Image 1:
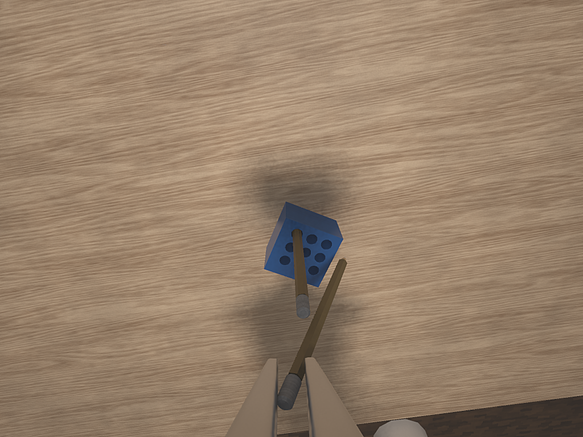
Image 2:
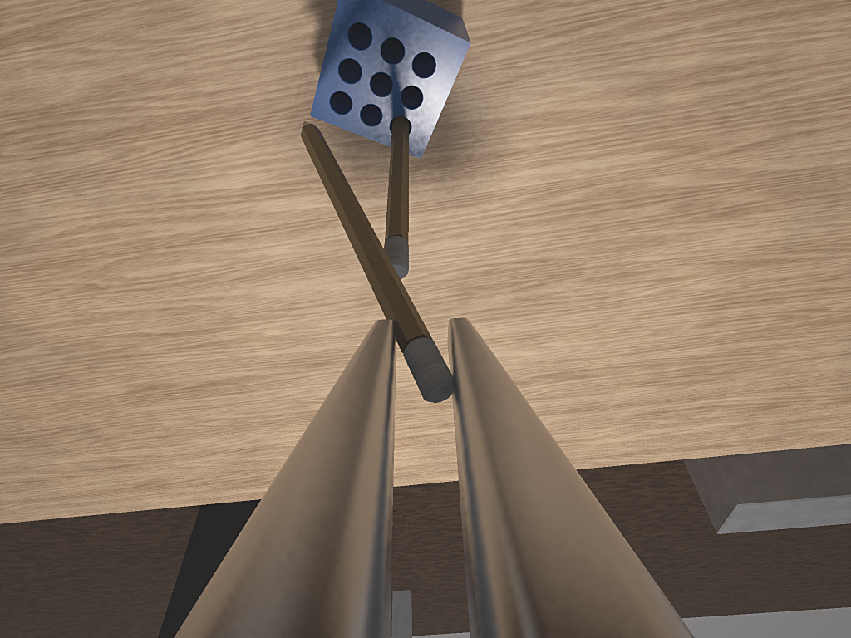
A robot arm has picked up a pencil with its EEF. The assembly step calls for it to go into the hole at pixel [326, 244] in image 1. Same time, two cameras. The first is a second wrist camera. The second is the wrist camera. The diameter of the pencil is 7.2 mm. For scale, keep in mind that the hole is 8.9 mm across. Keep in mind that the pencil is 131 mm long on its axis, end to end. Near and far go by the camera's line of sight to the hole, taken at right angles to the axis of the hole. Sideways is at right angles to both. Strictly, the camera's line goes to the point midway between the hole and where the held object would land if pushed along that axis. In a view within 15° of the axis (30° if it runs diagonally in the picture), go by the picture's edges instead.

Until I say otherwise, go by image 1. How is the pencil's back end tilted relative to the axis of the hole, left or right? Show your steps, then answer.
Leading end at (344, 257)
50 mm back along its center line: (330, 292)
If it were straight, that would be at (359, 297)
The difference has a component of 26.4 px left
At about 1.65 px/mm, that's 26.4 / 1.65 = 16.0 mm
Its back end leans asin(16.0 / 50) = 19° that way, so its leading end points right
So: Left
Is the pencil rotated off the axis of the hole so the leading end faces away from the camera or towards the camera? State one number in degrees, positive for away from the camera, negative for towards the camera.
8
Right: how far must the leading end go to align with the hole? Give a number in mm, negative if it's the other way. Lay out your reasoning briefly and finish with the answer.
Leading end at (344, 257), hole at (326, 244)
Gap along the axis ≈ 20.1 mm
Pushed straight in, it lands at (340, 245)
Its miss has a component of 13.3 px right
Scale that way ≈ 1.25 px/mm
Offset = 13.3 / 1.25 = 10.6 mm
So: -10.6
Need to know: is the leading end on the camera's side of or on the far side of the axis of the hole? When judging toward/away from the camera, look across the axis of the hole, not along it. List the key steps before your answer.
Image 1: leading end at (344, 257), hole at (326, 244)
Image 2: leading end at (304, 122), hole at (340, 103)
Let g be the gap along the axis, d the offset away from image 1's camera, and s the offset to the right in image 1
s ≈ 10.7 mm
In image 1 it looks 12.3 mm out along the axis: 0.47 g + 0.88 d - 0.04 s = 12.3
In image 2 it looks 10.9 mm out along the axis: 0.36 g - 0.71 d + 0.6 s = 10.9
Solving: g = 20.0 mm, d = 3.8 mm
So: Far side
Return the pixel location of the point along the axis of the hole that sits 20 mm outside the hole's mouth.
(329, 256)
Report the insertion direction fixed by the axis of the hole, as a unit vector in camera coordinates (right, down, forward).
[-0.02, -0.38, 0.93]
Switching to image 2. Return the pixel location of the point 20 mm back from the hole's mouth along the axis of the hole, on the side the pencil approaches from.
(335, 122)
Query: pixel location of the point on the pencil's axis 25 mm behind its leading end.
(319, 151)
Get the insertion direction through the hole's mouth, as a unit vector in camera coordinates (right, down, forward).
[-0.02, -0.70, 0.72]
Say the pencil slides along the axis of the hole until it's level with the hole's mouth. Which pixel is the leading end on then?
(312, 102)
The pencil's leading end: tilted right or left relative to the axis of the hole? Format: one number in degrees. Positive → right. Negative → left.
-19
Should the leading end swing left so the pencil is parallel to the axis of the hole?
No
